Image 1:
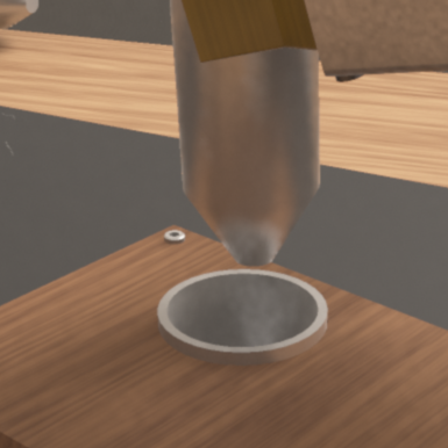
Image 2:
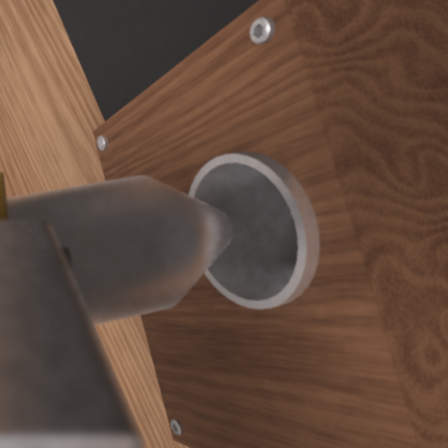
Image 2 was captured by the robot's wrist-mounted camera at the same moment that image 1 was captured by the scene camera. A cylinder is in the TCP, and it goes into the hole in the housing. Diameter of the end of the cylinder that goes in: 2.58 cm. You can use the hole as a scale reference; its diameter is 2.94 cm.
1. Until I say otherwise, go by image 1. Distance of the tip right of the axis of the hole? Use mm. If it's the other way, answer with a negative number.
2.3

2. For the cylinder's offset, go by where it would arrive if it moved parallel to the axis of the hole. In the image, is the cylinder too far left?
No

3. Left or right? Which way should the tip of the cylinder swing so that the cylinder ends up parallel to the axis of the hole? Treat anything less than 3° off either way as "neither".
neither

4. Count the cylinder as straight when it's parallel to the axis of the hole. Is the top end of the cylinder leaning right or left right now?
Left

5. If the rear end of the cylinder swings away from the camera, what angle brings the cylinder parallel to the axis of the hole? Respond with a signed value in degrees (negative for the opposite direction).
-1

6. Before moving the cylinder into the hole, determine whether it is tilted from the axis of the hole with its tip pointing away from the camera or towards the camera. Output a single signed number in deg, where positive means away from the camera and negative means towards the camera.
-1

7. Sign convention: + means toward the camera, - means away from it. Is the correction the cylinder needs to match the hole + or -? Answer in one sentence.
The correction is +.
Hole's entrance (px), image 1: (242, 308)
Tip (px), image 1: (254, 258)
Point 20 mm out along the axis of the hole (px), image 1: (241, 214)
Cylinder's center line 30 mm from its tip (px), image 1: (248, 110)
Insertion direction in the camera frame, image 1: [-0.02, 0.86, 0.52]
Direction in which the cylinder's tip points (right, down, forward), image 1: [0.01, 0.86, 0.50]
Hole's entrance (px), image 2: (237, 232)
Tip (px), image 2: (218, 228)
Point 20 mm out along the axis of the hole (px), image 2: (153, 252)
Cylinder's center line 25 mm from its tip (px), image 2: (102, 251)
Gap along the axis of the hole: 8.3 mm
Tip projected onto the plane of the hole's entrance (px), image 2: (254, 219)
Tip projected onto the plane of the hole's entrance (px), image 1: (254, 295)

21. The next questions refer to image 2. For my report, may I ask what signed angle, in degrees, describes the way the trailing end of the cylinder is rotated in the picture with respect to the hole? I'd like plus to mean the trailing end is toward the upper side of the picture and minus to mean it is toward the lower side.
+2°

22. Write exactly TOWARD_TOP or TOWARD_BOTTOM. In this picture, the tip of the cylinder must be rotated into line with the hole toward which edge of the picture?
TOWARD_TOP

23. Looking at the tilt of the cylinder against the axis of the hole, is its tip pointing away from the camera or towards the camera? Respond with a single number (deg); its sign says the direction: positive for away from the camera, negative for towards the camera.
0

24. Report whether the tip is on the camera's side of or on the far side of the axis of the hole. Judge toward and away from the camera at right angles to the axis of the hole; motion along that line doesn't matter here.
Camera's side
